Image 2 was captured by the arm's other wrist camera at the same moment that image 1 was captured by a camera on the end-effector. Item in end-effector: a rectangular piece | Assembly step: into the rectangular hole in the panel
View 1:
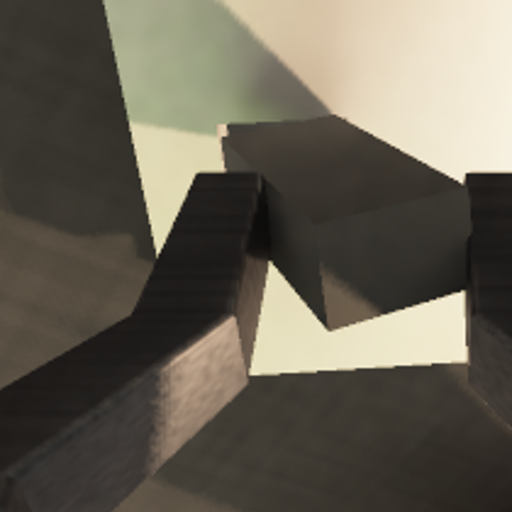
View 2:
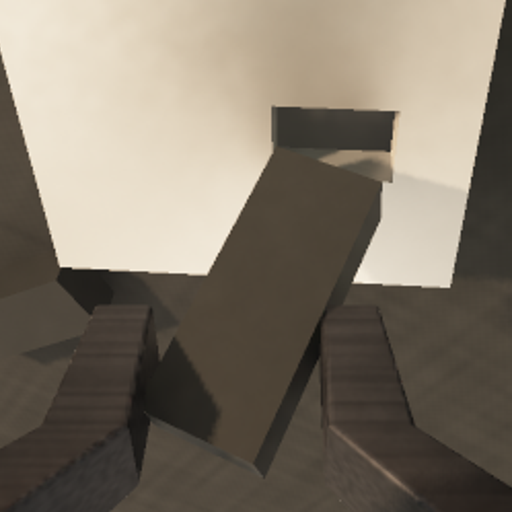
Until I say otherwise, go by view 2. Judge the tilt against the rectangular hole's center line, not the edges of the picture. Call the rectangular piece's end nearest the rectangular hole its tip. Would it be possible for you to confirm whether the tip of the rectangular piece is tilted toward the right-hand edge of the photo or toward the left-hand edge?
It is tilted toward the right-hand edge.
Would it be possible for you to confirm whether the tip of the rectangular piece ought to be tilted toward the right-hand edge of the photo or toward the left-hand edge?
It ought to be tilted toward the left-hand edge.
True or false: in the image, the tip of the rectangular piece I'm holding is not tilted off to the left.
True
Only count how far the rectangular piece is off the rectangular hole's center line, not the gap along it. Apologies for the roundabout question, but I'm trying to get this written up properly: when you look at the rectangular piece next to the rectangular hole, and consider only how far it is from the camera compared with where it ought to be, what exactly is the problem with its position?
It's too far from the camera
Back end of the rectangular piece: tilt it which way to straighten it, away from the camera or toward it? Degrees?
Toward the camera, 23°
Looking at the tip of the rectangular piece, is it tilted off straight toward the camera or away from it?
Toward
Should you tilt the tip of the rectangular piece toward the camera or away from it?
away
